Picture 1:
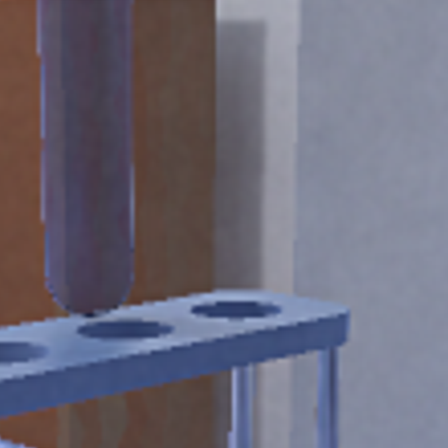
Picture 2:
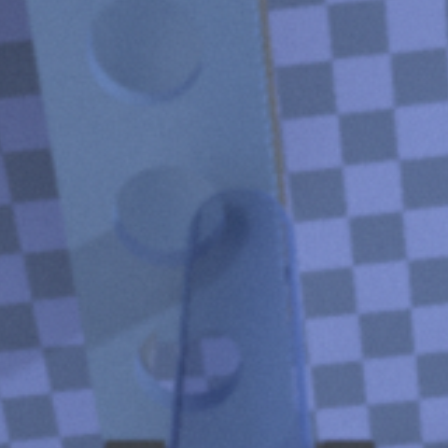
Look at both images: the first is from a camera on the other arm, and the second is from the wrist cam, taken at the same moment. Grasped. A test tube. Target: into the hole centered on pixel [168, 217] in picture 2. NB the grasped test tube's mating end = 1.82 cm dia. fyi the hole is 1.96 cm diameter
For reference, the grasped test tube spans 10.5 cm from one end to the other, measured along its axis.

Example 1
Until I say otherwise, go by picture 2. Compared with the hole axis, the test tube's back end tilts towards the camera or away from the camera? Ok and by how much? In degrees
0°

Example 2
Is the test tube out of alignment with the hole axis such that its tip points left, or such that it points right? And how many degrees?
0°

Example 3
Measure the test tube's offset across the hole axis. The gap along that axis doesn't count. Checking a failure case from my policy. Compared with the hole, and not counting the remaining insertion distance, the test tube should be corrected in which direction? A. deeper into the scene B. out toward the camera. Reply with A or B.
A
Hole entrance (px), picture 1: [125, 329]
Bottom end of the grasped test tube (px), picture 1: [90, 315]
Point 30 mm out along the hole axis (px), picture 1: [123, 177]
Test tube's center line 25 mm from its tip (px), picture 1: [88, 193]
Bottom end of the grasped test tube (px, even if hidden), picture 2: [241, 219]
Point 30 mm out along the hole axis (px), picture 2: [158, 297]
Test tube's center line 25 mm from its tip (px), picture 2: [240, 284]
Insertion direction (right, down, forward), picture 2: [0.00, -0.39, 0.92]
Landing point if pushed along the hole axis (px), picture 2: [241, 216]
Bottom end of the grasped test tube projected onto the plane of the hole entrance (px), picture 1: [90, 320]
